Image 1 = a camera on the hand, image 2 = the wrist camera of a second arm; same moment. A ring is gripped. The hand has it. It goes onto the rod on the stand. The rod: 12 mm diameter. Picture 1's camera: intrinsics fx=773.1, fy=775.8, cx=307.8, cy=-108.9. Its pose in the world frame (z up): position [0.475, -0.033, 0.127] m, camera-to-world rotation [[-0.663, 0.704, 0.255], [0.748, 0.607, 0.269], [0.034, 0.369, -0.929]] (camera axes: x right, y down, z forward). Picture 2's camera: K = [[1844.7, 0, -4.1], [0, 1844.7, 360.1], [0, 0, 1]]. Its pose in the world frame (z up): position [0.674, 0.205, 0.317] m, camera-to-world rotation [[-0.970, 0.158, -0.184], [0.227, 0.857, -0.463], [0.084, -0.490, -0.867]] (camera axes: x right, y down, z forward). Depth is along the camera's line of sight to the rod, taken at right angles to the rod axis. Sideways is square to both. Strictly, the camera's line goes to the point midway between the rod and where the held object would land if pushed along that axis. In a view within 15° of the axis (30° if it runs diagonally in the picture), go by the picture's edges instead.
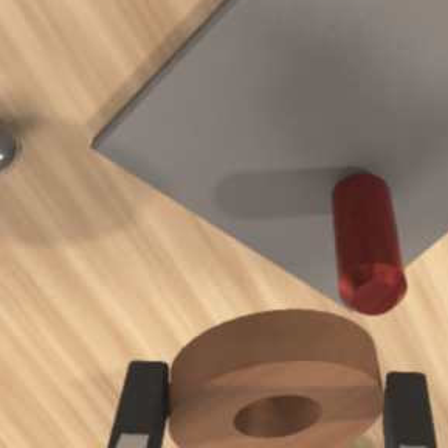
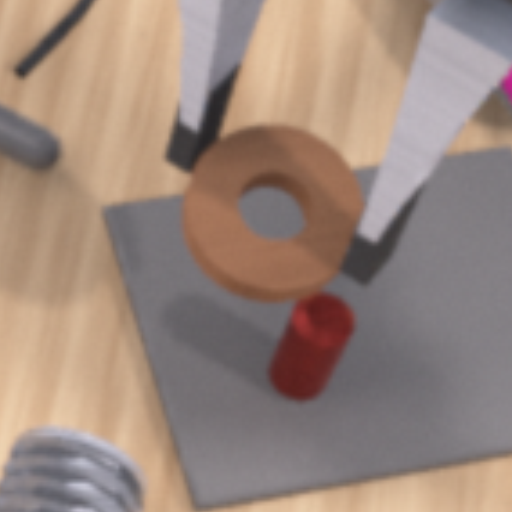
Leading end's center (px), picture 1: (274, 364)
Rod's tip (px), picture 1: (374, 298)
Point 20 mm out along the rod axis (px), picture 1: (389, 415)
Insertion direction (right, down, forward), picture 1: [-0.03, -0.37, 0.93]
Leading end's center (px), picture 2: (268, 220)
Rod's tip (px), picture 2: (326, 312)
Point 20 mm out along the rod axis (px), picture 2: (353, 254)
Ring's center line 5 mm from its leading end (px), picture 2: (272, 210)
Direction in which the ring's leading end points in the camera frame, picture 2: [-0.04, 0.30, 0.95]
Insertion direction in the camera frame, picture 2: [-0.08, 0.49, 0.87]
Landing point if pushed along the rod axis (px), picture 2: (253, 258)
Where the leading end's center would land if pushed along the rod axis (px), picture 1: (274, 294)

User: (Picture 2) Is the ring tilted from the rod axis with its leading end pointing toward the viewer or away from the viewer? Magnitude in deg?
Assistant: Away, 12°

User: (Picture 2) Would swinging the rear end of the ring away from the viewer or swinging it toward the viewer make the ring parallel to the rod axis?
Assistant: Away

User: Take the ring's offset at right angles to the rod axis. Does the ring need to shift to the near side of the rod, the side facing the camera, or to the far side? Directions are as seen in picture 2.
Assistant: near

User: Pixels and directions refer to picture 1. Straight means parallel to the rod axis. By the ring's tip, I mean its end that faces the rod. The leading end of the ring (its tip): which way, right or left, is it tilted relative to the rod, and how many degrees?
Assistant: Left, 4°

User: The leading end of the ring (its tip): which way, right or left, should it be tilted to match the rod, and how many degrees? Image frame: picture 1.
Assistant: Right, 4°
